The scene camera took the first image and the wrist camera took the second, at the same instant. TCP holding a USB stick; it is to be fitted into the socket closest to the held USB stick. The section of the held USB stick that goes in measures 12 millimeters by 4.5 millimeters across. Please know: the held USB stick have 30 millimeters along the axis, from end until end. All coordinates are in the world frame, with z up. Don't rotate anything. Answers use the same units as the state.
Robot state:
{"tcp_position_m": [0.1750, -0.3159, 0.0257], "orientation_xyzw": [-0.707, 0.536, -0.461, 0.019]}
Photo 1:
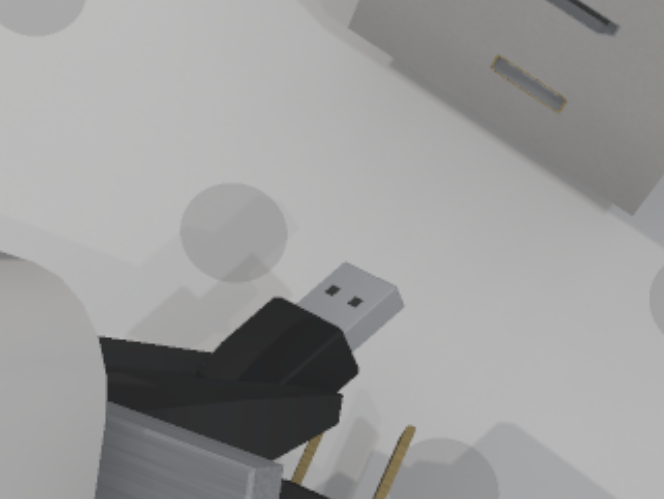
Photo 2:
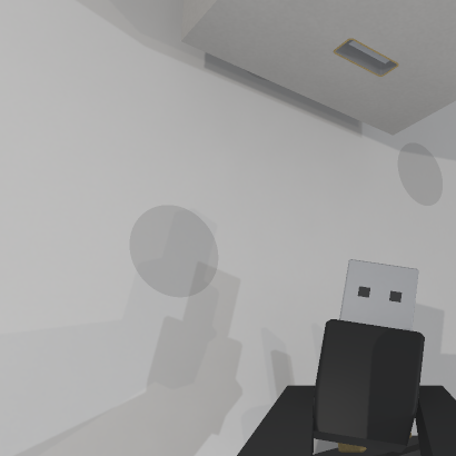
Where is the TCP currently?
[0.1750, -0.3159, 0.0257]
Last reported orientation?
[-0.707, 0.536, -0.461, 0.019]
